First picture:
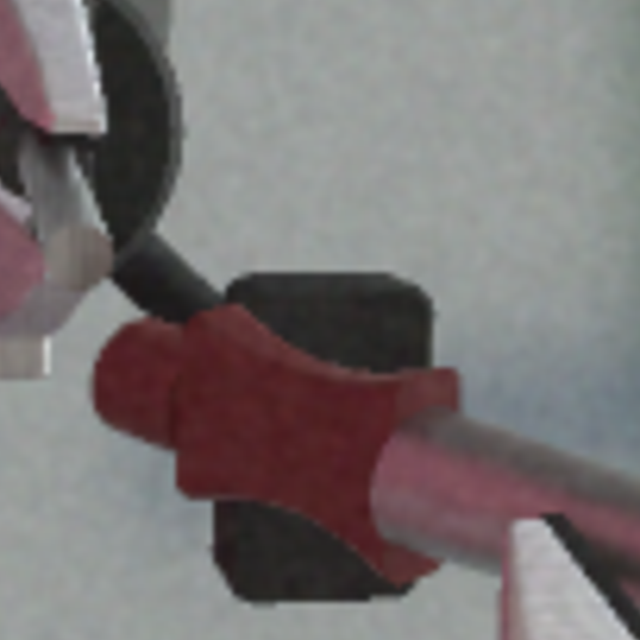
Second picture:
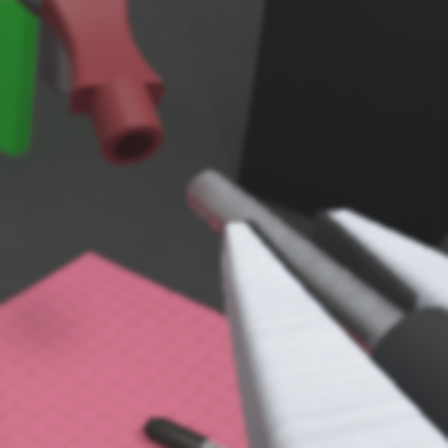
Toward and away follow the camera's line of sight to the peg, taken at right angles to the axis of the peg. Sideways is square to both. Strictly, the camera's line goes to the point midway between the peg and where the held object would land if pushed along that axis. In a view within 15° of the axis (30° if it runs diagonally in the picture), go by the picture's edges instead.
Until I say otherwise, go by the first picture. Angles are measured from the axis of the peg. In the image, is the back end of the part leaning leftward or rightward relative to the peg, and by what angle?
Rightward, 29°
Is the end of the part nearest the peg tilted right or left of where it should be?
left
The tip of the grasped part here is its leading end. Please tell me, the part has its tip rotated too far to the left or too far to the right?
Too far to the left.
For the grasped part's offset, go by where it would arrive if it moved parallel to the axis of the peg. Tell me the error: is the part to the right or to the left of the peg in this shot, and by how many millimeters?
To the right, 1 millimeter
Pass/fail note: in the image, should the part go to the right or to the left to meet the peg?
To the left
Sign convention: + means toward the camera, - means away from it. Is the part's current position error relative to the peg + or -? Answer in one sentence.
The error is -.
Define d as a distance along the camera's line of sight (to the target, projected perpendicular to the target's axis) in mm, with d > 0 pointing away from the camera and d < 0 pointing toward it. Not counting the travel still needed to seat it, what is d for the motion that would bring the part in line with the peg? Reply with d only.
-10
